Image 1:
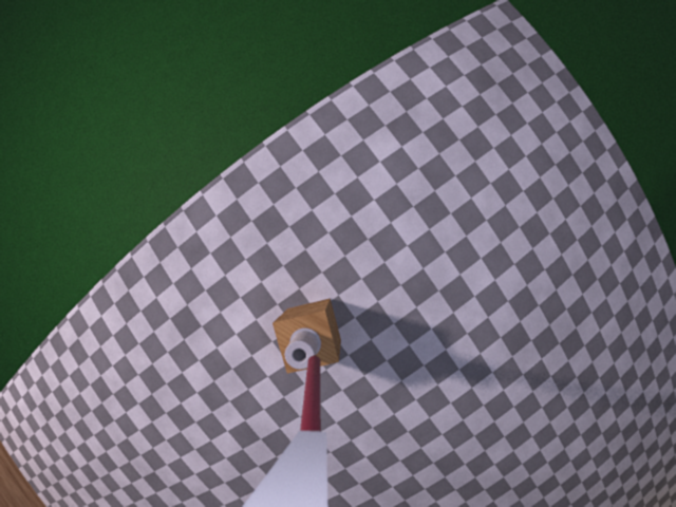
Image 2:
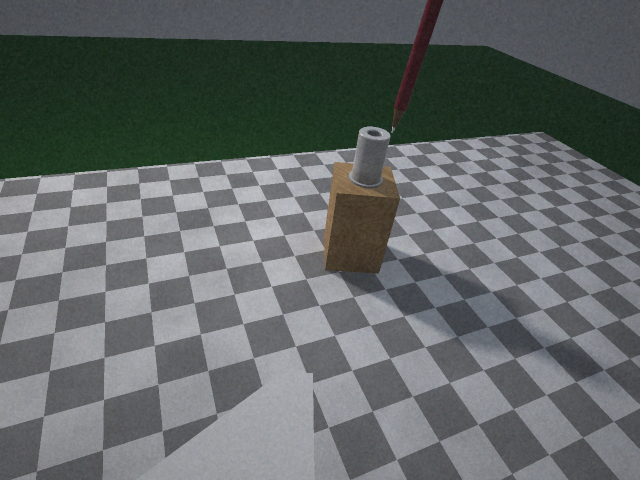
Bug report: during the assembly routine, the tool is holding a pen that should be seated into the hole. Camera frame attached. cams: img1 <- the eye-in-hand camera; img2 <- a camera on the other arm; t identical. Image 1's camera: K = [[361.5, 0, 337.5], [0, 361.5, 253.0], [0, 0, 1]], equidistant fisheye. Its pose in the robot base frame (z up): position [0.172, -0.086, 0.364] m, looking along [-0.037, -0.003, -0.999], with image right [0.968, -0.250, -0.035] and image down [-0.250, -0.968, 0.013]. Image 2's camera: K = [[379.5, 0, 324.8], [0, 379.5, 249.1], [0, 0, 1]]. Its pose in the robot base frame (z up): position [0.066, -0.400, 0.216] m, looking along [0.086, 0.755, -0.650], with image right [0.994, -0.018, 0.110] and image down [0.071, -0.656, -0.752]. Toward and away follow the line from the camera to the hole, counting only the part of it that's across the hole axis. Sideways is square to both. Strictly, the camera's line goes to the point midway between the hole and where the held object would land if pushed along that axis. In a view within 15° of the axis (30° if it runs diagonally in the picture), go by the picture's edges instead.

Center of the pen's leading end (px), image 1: (314, 354)
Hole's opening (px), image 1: (299, 355)
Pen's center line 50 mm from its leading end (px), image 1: (313, 377)
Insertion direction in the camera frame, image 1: [0.03, -0.01, 1.00]
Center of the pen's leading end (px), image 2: (392, 132)
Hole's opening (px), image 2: (375, 133)
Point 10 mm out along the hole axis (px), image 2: (377, 118)
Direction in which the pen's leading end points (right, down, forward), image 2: [-0.19, 0.74, 0.64]
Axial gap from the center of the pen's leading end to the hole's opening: 2 mm
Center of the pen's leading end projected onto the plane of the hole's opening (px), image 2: (391, 135)
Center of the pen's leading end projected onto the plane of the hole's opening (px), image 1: (314, 353)

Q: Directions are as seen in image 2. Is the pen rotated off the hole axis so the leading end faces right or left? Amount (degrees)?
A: Left, 5 degrees

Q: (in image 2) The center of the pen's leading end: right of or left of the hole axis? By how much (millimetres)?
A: Right, 11 mm

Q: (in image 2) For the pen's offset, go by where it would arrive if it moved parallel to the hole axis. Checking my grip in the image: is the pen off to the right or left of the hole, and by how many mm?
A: Right, 11 mm
